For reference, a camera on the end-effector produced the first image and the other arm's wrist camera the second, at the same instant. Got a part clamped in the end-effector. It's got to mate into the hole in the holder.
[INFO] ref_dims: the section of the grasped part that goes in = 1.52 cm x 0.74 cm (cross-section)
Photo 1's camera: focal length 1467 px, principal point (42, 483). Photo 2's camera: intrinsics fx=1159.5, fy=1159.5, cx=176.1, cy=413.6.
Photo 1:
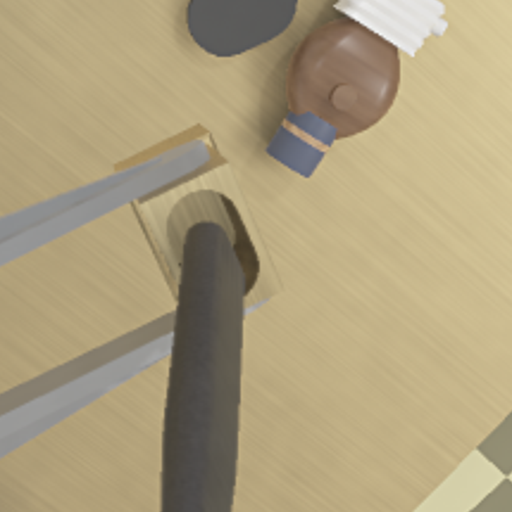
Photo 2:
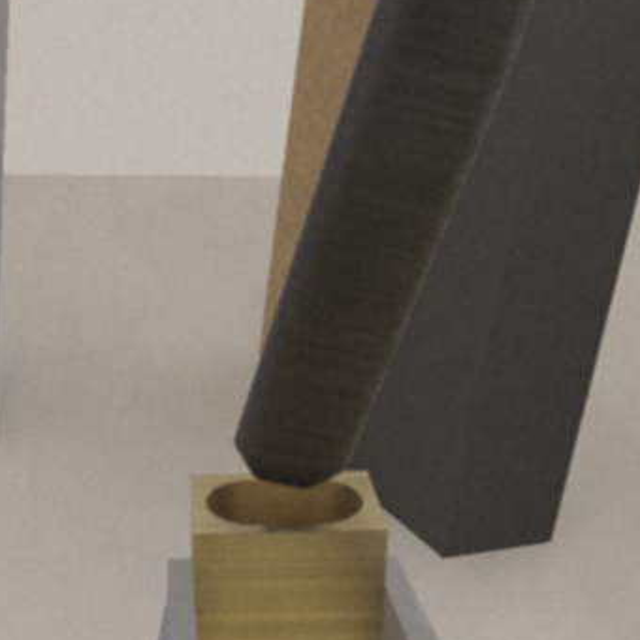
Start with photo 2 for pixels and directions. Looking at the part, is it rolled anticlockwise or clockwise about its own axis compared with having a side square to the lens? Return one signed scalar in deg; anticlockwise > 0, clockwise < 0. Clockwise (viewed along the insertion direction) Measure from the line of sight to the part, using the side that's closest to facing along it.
+15
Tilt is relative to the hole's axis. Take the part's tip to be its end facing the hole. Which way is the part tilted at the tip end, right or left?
Left
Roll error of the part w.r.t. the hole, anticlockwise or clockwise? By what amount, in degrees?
clockwise, 1 degree
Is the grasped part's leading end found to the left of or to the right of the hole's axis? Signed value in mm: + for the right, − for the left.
0
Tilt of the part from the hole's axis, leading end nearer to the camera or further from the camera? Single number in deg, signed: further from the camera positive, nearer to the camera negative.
+14
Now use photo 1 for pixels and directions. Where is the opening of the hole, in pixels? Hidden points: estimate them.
(213, 248)
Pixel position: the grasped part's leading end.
(215, 249)
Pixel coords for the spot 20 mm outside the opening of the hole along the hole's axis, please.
(226, 267)
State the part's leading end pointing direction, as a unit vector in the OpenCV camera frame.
[0.13, -0.60, 0.79]
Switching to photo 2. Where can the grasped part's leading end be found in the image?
(282, 474)
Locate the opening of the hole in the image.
(284, 500)
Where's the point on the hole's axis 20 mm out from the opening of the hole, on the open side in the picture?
(287, 359)
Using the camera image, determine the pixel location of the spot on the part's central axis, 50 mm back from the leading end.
(410, 125)
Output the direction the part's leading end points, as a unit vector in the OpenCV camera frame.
[-0.22, 0.77, 0.60]
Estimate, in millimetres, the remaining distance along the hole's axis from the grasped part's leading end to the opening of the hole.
4 mm
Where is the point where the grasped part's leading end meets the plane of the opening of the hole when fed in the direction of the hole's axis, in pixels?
(281, 500)
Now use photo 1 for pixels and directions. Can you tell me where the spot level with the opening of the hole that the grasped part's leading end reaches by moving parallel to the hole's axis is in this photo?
(213, 245)
